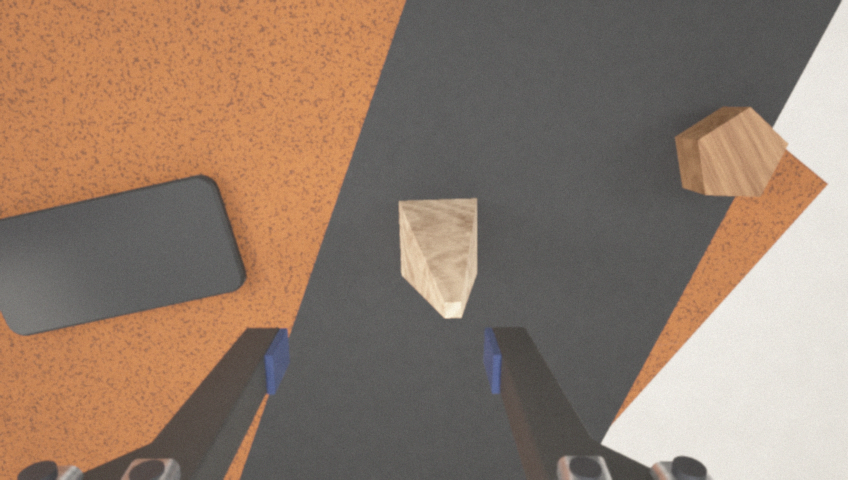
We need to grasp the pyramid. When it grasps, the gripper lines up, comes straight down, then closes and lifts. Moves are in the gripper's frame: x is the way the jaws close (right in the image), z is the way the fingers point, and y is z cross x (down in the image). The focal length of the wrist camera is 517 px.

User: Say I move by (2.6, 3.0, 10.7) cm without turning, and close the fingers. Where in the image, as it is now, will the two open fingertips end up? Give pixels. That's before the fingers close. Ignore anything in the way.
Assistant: (402, 298) and (506, 298)

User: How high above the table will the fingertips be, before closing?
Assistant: 8.8 cm

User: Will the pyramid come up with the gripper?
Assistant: Yes

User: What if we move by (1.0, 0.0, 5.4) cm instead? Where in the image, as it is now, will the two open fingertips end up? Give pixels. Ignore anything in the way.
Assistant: (354, 273) and (492, 273)
